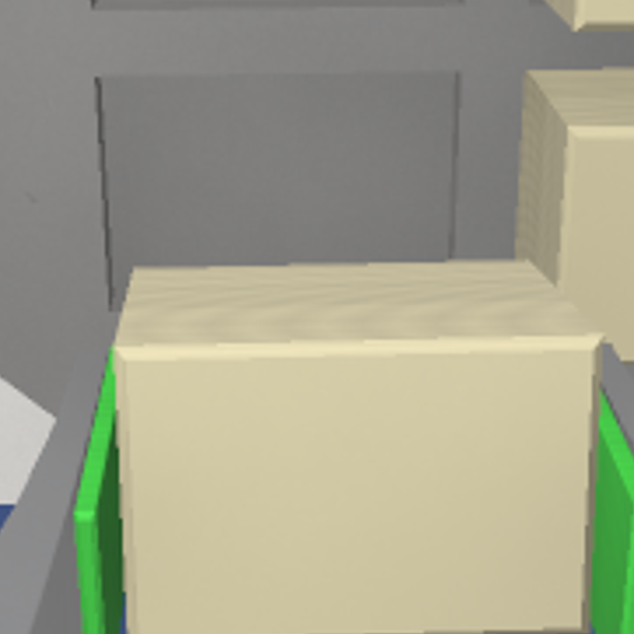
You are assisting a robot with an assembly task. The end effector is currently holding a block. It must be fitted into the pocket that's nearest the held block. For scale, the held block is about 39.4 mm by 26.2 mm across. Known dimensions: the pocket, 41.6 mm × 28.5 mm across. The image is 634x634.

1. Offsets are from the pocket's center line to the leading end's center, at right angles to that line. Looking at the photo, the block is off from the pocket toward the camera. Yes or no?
No

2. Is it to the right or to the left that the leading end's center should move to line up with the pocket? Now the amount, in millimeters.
Left, 4.2 mm

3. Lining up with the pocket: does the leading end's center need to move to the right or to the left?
Left

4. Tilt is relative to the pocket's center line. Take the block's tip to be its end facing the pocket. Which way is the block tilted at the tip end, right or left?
Left

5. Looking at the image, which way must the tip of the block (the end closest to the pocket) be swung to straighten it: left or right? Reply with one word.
right

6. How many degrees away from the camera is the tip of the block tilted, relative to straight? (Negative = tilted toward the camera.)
7°

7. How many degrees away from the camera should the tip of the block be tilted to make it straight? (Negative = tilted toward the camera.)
-7°

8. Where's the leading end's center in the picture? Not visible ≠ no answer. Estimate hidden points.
x=332, y=389

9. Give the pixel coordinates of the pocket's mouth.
x=279, y=195

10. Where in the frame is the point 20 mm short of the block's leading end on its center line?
x=347, y=448

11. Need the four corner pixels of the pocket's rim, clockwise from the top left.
x=94, y=76, x=461, y=71, x=452, y=307, x=109, y=312

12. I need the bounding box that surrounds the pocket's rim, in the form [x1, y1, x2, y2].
[94, 71, 461, 312]

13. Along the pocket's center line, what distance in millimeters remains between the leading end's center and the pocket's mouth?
31.9 mm

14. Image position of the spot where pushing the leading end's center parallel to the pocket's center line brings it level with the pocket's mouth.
x=321, y=285
